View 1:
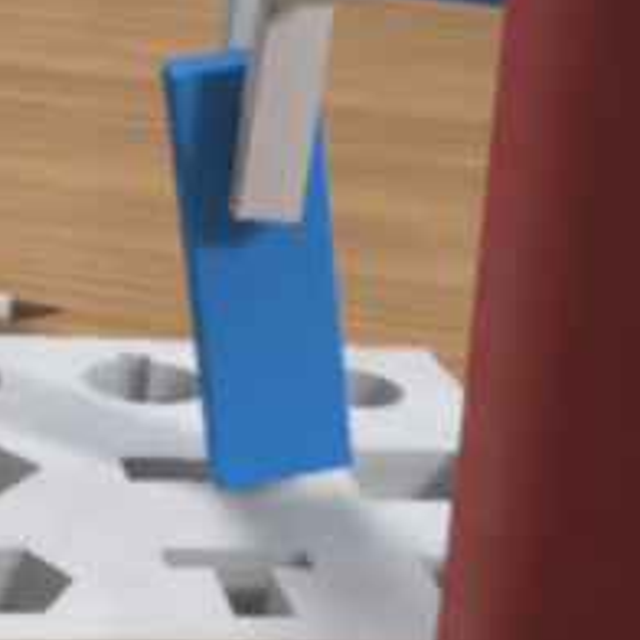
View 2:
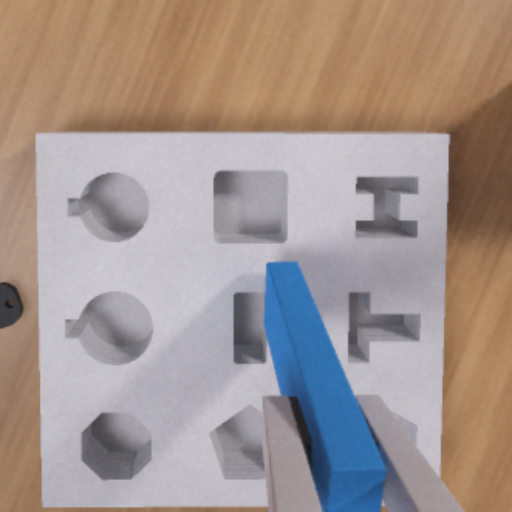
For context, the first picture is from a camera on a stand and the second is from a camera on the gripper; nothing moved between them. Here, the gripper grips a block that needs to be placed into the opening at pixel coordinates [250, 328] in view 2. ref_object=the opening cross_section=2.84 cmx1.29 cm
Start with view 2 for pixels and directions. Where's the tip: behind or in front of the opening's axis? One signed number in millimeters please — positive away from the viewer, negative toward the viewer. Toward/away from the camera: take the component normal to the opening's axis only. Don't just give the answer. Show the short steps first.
View 2: tip at [280, 294], opening at [250, 328]
View 1: tip at [280, 466], opening at [191, 470]
Let g be the gap along the axis, d the offset away from view 2's camera, and s the offset to the right in view 2
s ≈ 14.6 mm
In view 2 it looks -9.8 mm out along the axis: 0.4 g + 0.91 d - 0.08 s = -9.8
In view 1 it looks 2.6 mm out along the axis: 0.93 g - 0.18 d - 0.32 s = 2.6
Solving: g = 5.5 mm, d = -11.9 mm
So: -11.9

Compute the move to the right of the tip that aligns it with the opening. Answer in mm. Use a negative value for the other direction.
-14.6

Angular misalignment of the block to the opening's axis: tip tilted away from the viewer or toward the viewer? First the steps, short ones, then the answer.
If it were straight, the block would be seen about 21° from end-on
It's seen about 34° from end-on
Its tail end leans 34 - 21 = 13° away from the viewer, so its tip points toward the viewer
So: Toward

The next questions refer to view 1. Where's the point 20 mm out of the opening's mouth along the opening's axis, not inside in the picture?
[201, 377]

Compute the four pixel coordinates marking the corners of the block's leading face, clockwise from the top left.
[207, 466], [339, 441], [354, 466], [219, 492]

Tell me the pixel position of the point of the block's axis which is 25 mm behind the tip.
[268, 351]

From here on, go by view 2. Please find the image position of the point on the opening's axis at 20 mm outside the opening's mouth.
[254, 352]

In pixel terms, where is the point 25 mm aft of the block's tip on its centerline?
[294, 337]

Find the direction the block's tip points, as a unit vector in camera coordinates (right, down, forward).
[-0.05, -0.27, 0.96]

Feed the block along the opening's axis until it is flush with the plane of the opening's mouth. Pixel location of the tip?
[278, 288]

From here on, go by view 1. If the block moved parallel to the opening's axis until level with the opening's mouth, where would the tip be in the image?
[277, 492]

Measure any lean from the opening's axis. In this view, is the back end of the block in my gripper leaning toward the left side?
Yes

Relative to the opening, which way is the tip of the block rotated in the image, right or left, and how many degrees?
Right, 11 degrees
